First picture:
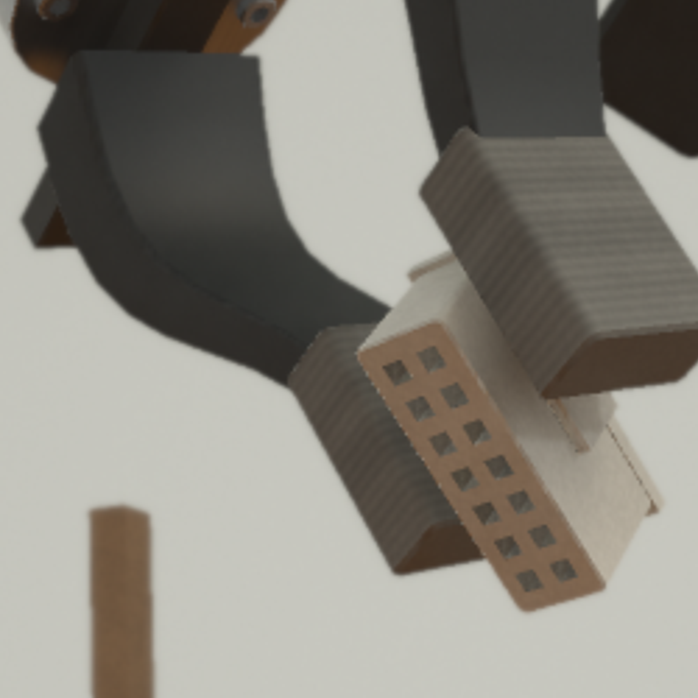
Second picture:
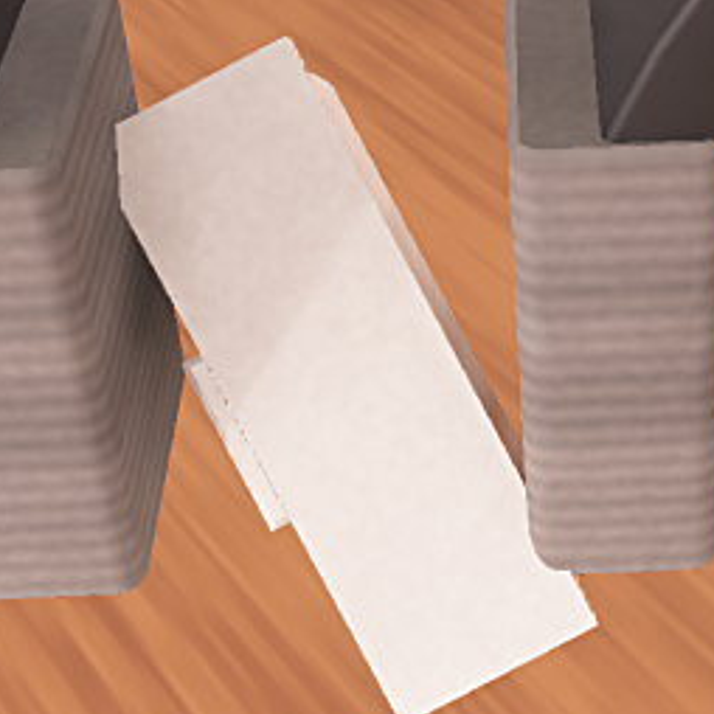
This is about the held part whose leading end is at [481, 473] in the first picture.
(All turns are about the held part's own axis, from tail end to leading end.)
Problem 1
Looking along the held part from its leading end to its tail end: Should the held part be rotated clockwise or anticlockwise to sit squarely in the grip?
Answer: Anticlockwise
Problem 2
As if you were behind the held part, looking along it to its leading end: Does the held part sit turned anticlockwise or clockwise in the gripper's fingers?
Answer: Anticlockwise
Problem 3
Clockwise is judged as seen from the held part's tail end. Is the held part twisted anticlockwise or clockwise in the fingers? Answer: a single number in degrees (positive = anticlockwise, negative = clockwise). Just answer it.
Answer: 25.3
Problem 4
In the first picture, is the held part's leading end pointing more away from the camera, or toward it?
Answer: Toward
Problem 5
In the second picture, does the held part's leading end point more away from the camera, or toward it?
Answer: Away
